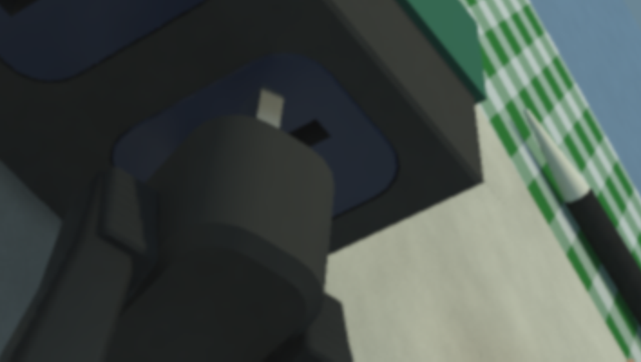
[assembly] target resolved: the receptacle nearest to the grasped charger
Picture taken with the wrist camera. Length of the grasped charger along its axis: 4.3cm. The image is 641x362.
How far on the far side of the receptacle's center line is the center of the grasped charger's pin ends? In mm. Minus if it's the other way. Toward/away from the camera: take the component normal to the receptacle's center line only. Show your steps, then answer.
Tip at [223, 139], receptacle at [253, 163]
Gap along the axis ≈ 4.2 mm
Pushed straight in, it lands at [225, 123]
Its miss has a component of 37.3 px towards the camera
Scale that way ≈ 4.64 px/mm
Offset = 37.3 / 4.64 = 8.0 mm
Final answer: -8.0

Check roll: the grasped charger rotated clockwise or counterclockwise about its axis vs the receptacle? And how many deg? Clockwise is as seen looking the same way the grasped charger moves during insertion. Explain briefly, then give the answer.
Across its tip, its midline runs from [213, 133] to [233, 145]
Matched to the receptacle, that would run from [216, 131] to [231, 147]
So it's rolled about 19° counterclockwise
Final answer: 19° counterclockwise

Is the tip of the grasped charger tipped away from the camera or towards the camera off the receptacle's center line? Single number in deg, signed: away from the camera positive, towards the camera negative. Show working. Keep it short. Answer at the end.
Tip at [223, 139]
30 mm back along its center line: [195, 276]
If it were straight, that would be at [205, 276]
The difference has a component of 1.1 px away from the camera
At about 5.01 px/mm, that's 1.1 / 5.01 = 0.2 mm
Its rear end leans asin(0.2 / 30) = 0° that way
Final answer: 0

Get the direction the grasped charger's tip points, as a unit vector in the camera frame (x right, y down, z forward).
[0.15, -0.52, 0.84]
